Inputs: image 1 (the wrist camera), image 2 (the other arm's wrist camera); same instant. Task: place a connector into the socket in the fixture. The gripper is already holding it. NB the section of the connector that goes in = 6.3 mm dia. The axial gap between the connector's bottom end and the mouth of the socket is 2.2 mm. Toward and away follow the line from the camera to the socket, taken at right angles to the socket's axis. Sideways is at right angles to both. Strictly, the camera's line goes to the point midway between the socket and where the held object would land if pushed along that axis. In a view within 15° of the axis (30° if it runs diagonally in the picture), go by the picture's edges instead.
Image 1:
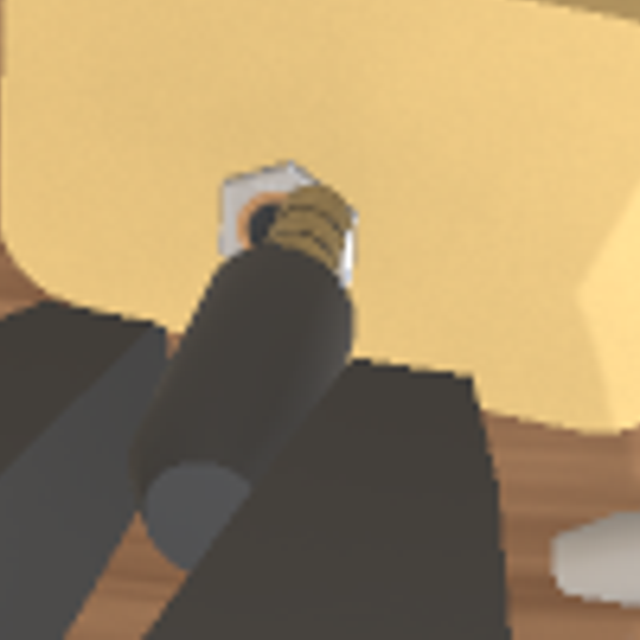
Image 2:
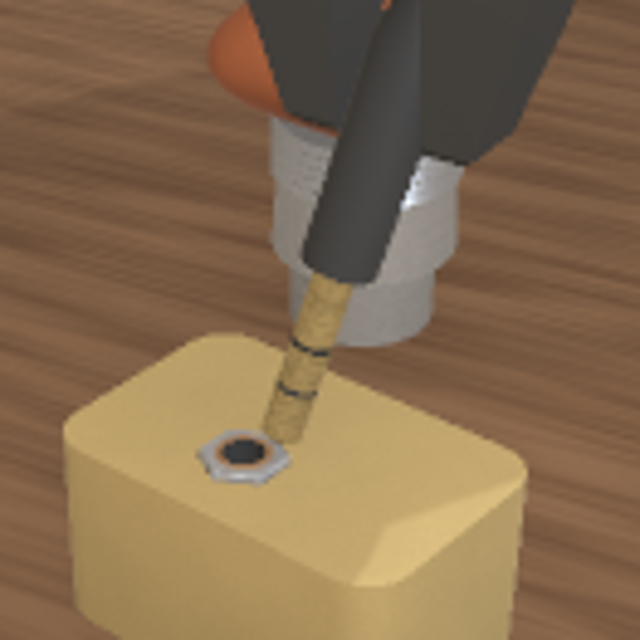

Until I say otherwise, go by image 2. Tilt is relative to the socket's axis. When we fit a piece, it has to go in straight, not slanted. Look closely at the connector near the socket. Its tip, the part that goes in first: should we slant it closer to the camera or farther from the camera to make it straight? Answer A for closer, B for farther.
B
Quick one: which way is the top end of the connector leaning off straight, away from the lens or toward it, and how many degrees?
Away from the lens, 2°
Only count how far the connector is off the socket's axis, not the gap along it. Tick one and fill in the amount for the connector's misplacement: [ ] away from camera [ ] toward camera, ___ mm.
Away from camera, 1.0 mm
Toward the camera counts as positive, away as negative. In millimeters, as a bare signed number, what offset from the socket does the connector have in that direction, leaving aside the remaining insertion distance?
-1.0
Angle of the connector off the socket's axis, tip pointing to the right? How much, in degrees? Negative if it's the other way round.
-16
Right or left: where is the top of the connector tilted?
right
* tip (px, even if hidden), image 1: (316, 215)
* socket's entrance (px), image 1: (283, 236)
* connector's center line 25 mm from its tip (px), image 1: (286, 297)
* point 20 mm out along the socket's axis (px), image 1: (210, 334)
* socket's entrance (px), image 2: (243, 452)
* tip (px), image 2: (279, 436)
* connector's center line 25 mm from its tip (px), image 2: (328, 294)
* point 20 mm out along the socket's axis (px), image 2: (243, 338)
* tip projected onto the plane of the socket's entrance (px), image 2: (279, 448)
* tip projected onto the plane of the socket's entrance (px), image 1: (323, 205)
